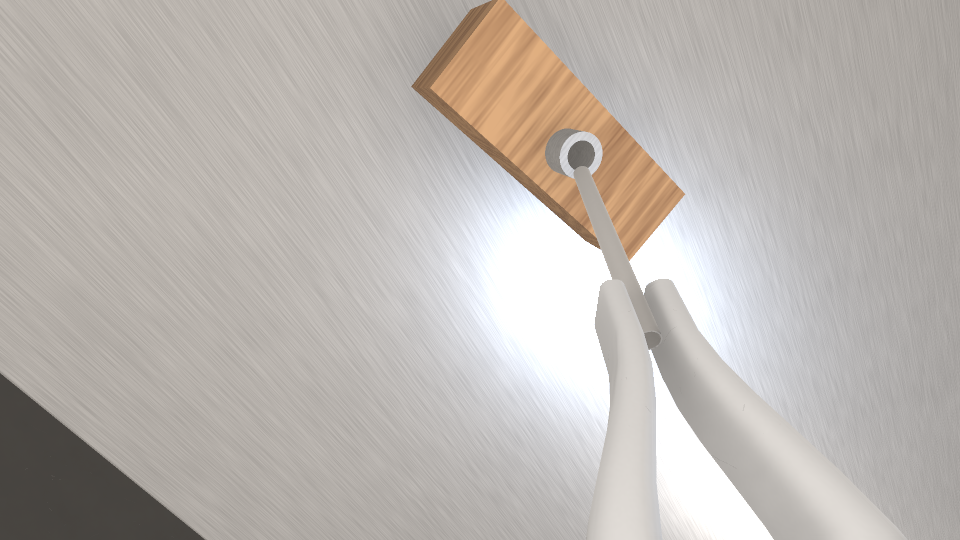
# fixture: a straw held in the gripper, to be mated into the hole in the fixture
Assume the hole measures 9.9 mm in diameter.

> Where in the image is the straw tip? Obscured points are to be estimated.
(581,173)
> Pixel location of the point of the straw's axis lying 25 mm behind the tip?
(596,209)
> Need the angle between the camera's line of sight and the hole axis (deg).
28
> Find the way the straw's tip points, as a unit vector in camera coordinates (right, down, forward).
[-0.02, -0.57, 0.82]
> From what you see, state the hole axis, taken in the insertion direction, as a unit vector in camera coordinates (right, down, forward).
[-0.29, -0.32, 0.90]
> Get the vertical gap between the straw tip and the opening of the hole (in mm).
1.1
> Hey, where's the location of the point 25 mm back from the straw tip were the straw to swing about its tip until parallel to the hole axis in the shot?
(621,187)
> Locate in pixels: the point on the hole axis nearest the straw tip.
(582,156)
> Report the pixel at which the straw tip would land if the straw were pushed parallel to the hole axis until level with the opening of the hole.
(580,173)
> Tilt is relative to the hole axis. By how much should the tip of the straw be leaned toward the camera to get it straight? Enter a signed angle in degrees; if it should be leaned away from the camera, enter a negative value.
10°
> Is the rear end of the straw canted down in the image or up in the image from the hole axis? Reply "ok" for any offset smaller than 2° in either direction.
Down
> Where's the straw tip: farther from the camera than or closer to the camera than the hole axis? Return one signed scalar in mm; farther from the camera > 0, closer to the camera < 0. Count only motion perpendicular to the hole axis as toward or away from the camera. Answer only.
1.6
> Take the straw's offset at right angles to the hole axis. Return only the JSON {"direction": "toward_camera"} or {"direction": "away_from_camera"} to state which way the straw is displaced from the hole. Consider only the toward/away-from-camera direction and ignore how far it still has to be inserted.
{"direction": "away_from_camera"}
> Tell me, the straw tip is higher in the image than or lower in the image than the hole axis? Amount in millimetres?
5.4 mm lower
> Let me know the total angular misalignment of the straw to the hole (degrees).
22
